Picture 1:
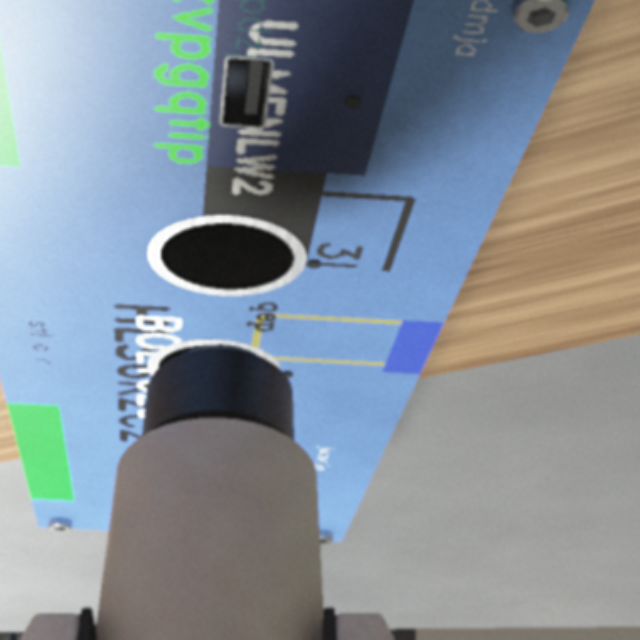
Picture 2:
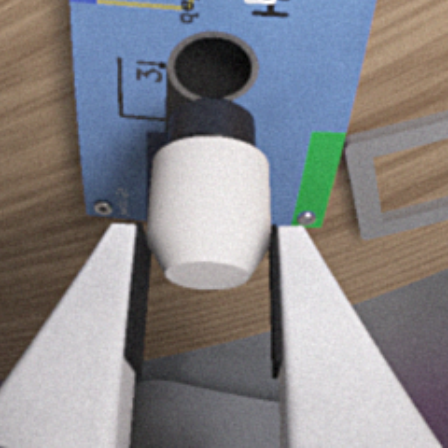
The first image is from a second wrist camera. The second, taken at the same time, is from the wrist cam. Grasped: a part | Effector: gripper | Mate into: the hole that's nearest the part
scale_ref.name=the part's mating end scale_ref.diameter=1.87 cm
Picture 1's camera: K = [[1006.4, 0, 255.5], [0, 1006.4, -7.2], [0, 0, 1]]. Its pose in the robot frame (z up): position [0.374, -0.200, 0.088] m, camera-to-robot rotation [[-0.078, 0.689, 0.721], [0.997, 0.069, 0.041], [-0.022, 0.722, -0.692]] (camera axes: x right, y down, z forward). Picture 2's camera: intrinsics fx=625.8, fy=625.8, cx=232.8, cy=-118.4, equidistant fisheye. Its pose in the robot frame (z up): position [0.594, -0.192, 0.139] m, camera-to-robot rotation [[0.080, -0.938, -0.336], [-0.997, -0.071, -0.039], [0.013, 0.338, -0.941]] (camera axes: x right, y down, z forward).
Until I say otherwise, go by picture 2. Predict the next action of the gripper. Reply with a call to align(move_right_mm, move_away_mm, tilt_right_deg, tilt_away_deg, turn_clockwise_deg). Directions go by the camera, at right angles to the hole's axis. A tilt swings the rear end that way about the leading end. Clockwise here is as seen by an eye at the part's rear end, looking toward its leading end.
align(-0.1, 0.0, 1, -13, 0)
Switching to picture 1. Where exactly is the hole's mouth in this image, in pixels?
[227, 257]
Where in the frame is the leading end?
[220, 376]
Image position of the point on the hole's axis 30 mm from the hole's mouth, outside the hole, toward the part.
[216, 483]
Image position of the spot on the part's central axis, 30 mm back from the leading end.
[210, 625]
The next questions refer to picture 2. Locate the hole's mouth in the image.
[213, 68]
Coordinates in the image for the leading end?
[212, 114]
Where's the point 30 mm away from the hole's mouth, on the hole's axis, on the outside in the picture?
[211, 155]
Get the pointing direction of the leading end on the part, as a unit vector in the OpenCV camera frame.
[0.00, -0.54, 0.84]
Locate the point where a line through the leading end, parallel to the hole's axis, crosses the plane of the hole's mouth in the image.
[213, 68]
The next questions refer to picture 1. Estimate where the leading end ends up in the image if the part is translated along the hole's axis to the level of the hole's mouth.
[226, 257]
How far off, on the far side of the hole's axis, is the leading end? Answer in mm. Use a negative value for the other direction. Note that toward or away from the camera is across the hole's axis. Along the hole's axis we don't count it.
0.0
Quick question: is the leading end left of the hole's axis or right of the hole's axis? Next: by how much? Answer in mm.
Left, 0.1 mm
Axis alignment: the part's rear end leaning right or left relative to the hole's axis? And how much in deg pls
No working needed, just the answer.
0°
